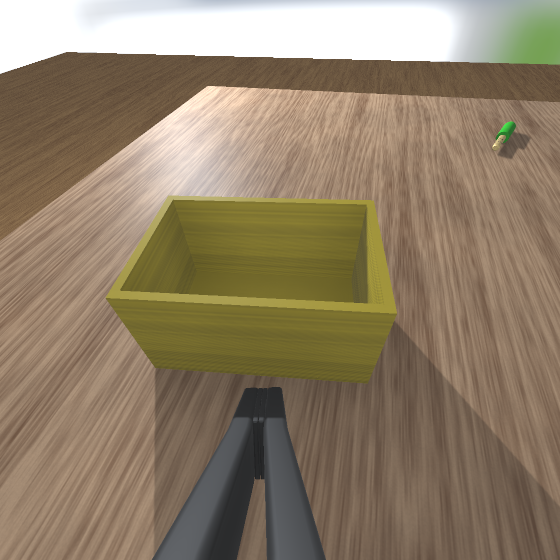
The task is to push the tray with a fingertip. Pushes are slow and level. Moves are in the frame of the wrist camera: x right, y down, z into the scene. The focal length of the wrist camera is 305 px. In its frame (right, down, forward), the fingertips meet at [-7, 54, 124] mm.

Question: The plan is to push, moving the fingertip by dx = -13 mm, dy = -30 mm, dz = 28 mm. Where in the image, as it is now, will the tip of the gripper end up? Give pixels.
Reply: [241, 327]

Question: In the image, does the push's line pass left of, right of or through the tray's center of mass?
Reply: Left of it

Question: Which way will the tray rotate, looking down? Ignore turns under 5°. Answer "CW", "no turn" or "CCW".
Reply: CW
